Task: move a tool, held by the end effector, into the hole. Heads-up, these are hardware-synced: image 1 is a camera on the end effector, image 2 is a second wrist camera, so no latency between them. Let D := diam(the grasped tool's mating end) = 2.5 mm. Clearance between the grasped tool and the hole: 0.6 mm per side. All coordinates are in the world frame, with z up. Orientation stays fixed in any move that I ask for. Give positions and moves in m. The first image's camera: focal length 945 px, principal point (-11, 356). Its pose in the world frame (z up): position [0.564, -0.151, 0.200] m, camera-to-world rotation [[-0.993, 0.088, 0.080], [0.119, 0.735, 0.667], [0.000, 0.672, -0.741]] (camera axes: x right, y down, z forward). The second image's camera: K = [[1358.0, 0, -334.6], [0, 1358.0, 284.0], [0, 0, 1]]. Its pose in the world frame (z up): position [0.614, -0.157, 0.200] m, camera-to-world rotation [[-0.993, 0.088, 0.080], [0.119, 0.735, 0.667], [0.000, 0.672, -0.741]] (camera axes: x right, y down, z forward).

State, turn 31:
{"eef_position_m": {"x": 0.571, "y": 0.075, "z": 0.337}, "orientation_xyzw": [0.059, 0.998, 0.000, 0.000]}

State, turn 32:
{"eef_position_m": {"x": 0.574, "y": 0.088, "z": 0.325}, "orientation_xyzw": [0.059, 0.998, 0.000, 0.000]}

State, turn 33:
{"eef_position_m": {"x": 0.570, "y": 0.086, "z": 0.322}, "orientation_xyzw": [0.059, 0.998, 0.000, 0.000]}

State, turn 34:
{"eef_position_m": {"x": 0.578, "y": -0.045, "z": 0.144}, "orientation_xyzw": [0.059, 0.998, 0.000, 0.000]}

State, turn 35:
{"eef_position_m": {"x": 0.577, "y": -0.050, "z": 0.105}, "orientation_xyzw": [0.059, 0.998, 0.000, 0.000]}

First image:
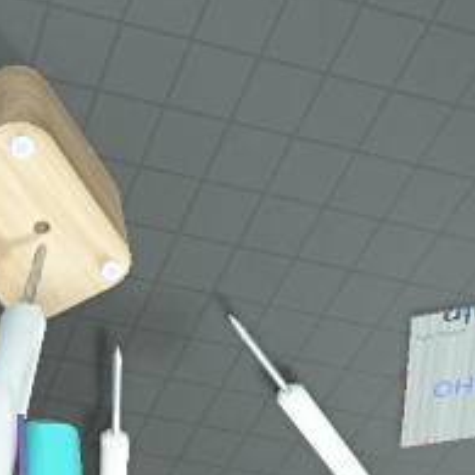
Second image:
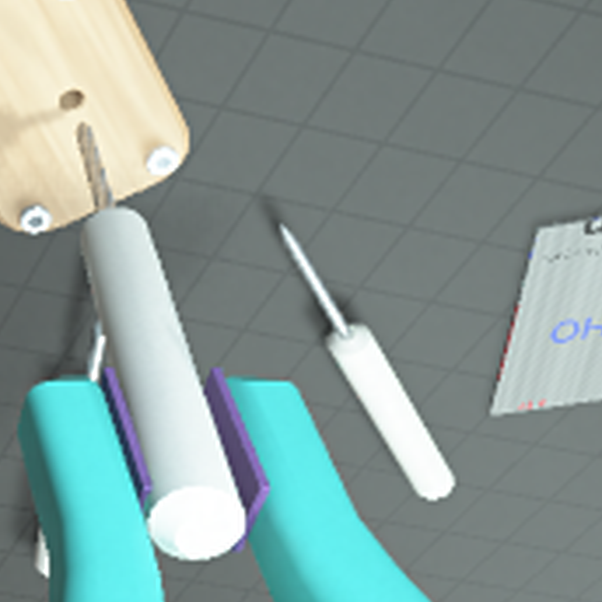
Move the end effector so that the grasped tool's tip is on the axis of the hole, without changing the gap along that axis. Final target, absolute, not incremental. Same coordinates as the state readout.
{"x": 0.577, "y": -0.050, "z": 0.105}

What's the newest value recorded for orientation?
[0.059, 0.998, 0.000, 0.000]
